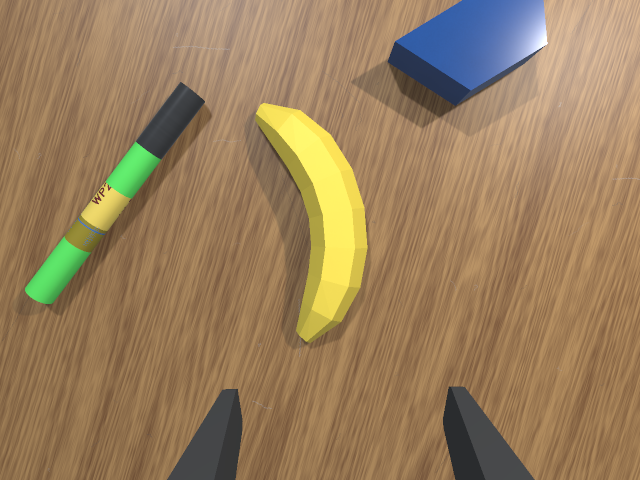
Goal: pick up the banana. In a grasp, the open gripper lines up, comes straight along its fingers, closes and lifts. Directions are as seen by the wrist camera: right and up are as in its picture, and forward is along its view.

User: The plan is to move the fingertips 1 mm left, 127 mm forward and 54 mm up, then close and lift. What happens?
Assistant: It's held firmly, and lifts cleanly.
